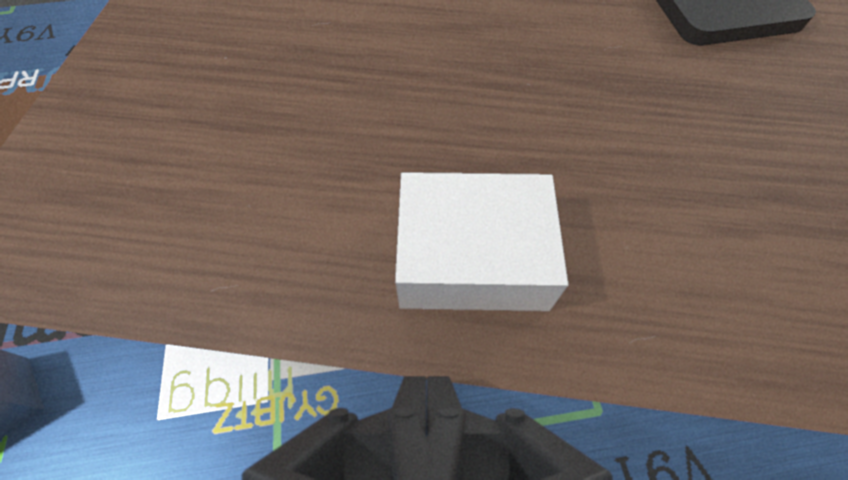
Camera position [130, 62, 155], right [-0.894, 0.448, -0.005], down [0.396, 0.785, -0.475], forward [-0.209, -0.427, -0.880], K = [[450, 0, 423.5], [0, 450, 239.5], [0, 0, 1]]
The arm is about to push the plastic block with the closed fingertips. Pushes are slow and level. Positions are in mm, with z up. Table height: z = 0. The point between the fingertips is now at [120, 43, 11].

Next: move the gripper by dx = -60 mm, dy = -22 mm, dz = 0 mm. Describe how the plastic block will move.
It slides, and turns counterclockwise by about 30° (seen from above).

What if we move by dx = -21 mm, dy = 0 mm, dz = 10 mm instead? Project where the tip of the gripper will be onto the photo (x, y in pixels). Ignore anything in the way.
[490, 363]
